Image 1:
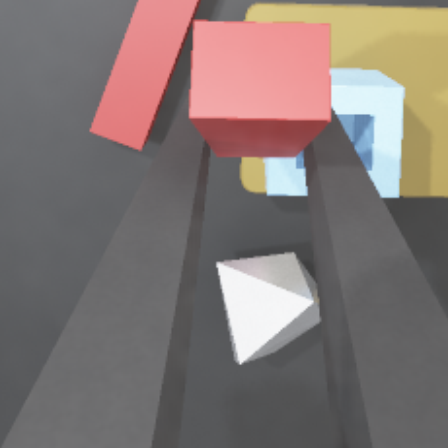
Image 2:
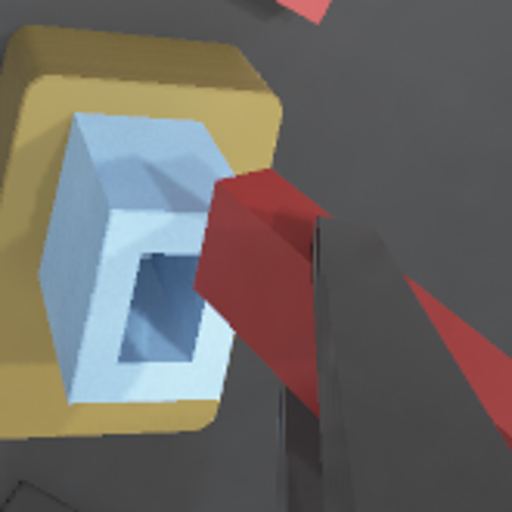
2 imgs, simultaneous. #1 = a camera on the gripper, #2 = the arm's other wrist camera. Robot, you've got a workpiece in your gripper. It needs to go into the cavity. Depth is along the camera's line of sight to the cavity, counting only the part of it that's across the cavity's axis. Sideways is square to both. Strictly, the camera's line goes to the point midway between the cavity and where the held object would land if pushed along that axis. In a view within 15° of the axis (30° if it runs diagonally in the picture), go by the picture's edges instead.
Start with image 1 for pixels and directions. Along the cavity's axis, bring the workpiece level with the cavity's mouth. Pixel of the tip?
[256, 121]

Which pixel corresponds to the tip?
[256, 129]

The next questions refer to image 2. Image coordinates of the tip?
[232, 225]

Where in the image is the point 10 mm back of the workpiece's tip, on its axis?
[273, 263]

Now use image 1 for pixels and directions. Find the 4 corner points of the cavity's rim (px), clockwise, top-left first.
[297, 113], [374, 115], [372, 170], [296, 168]

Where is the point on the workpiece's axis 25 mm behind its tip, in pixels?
[257, 113]

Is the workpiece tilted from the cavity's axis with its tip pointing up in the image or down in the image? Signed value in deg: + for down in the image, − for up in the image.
20

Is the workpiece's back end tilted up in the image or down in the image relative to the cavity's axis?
Up

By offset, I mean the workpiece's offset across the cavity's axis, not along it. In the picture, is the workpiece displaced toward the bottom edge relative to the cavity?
No

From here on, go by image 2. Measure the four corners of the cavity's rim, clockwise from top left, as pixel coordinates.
[141, 253], [215, 254], [192, 362], [117, 363]

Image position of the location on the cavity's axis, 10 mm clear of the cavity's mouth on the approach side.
[185, 352]

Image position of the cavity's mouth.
[167, 308]

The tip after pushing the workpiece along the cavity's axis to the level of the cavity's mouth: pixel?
[215, 196]

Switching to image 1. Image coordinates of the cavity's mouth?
[335, 141]

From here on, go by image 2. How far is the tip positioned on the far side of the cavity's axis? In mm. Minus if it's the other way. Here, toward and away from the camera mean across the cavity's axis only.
-13

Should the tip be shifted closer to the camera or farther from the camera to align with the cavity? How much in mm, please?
13 mm farther

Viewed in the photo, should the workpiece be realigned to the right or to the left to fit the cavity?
Left

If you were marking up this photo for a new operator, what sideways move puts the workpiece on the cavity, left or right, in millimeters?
Left, 15 mm
